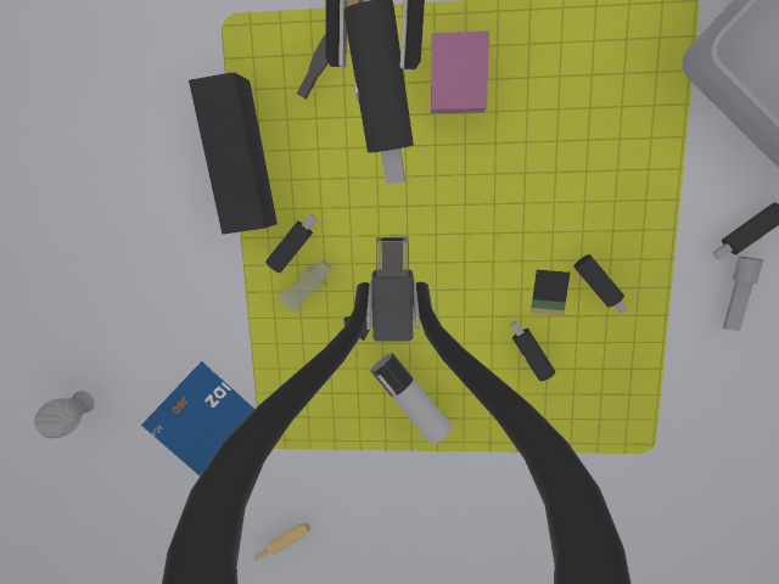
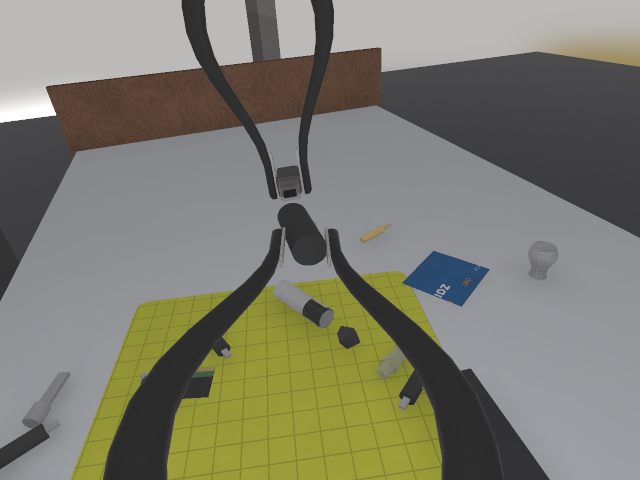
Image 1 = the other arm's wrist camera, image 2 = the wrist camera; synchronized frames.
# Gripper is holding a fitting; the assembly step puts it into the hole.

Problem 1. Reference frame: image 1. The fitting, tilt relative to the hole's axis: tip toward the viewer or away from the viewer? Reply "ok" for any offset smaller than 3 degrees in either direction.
ok
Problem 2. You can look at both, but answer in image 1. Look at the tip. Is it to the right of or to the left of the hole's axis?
right
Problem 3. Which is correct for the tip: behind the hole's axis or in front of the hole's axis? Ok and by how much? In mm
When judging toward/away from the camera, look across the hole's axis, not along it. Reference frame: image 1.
1.4 mm behind
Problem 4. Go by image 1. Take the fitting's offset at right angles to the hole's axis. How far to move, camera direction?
1.4 mm toward the camera.
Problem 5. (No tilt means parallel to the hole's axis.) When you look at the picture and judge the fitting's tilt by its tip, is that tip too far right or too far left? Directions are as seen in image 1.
The tip is too far right.
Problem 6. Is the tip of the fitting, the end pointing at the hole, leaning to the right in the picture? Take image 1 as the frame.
Yes
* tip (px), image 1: (395, 182)
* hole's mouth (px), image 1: (392, 239)
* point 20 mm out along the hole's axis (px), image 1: (391, 171)
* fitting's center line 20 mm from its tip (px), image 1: (384, 110)
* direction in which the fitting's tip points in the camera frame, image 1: [0.16, 0.93, 0.33]
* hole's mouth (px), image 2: (289, 193)
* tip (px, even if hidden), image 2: (288, 208)
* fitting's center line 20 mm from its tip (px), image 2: (296, 224)
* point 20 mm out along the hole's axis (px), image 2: (291, 208)
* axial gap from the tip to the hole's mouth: 16.7 mm
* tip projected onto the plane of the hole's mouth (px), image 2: (287, 196)
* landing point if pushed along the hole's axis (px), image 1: (396, 238)
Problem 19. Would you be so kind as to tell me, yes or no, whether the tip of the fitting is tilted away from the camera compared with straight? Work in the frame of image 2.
Yes
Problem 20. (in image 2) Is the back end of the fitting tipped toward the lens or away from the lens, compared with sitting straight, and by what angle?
Toward the lens, 2°
